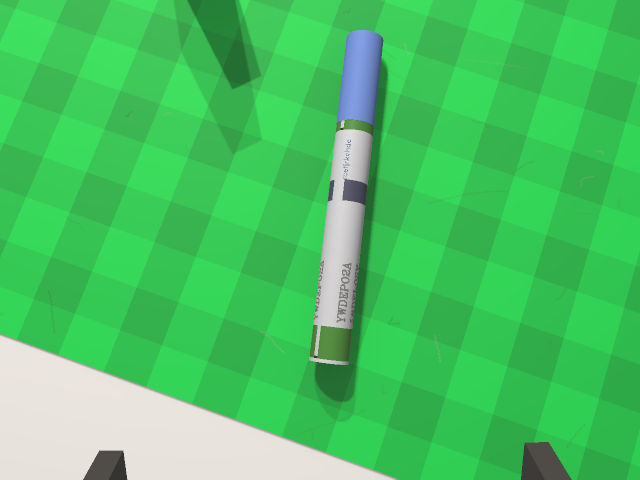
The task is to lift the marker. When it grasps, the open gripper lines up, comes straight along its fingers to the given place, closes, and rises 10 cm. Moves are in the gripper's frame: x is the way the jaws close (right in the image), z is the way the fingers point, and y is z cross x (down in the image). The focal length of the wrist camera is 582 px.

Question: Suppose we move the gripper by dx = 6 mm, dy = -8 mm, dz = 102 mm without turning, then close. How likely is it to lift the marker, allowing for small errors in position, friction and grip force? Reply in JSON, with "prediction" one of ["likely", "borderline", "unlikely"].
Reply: {"prediction": "borderline"}

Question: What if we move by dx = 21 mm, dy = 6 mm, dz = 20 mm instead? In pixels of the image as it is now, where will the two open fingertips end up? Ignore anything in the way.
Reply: (228, 445) and (570, 438)

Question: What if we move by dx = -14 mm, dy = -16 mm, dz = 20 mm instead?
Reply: (93, 377) and (447, 370)

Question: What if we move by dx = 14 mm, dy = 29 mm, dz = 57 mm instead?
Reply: (226, 434) and (498, 429)

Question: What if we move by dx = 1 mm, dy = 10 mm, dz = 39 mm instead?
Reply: (172, 418) and (477, 413)

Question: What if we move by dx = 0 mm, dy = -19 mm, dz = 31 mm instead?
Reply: (154, 348) and (489, 342)
